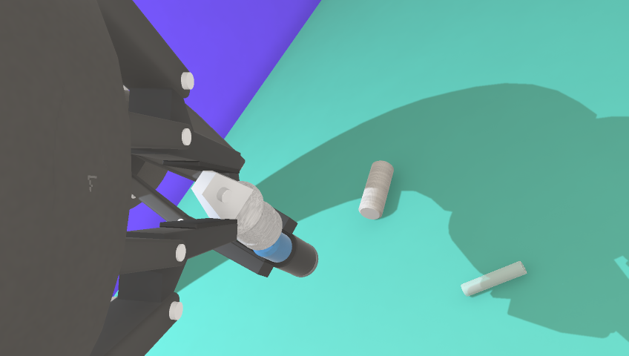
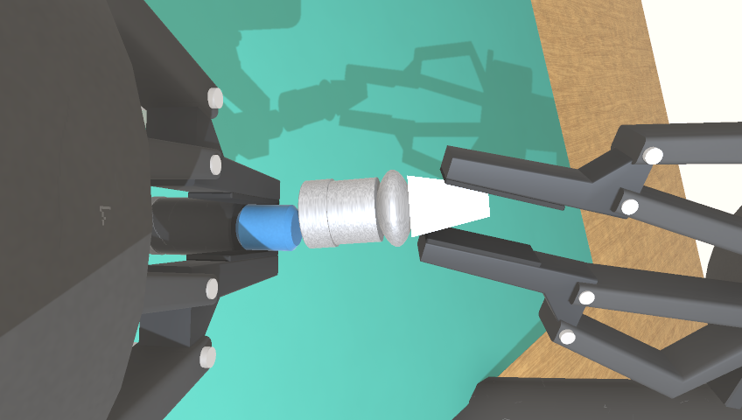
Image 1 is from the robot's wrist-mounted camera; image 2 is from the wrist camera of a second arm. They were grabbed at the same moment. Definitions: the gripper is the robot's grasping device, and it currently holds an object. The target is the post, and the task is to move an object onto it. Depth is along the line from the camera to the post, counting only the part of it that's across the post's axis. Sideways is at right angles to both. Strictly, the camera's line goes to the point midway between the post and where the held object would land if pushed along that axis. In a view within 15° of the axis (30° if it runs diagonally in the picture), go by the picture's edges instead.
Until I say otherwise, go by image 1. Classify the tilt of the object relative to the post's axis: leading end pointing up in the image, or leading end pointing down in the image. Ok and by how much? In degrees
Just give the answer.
down, 5 deg

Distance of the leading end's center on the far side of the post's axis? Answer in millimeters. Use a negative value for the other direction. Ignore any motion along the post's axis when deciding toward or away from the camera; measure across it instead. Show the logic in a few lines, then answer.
Image 1: leading end at (261, 228), post at (264, 240)
Image 2: leading end at (308, 214), post at (297, 228)
Let g be the gap along the axis, d the offset away from image 1's camera, and s the offset downward in image 1
s ≈ -4.2 mm
In image 1 it looks 3.9 mm out along the axis: 0.48 g + 0.87 d + 0.02 s = 3.9
In image 2 it looks 3.2 mm out along the axis: 0.94 g - 0.33 d + 0.01 s = 3.2
Solving: g = 4.2 mm, d = 2.2 mm
=> +2.2

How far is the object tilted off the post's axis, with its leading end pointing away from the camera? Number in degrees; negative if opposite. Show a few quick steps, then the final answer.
If it were straight, the object would be seen about 30° from end-on
It's seen about 28° from end-on
Its rear end leans 30 - 28 = 2° toward the camera, so its leading end points away from the camera
=> +2

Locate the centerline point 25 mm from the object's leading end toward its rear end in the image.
(238, 209)

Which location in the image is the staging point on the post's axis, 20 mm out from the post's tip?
(243, 229)

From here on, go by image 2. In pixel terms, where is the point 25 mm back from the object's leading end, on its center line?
(388, 208)

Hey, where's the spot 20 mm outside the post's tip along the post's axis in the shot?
(359, 229)

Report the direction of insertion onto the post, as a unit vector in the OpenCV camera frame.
[-0.98, -0.01, 0.20]

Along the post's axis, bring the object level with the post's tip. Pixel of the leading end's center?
(295, 214)

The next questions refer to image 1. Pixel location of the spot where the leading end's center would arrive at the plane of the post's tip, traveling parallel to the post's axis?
(264, 230)
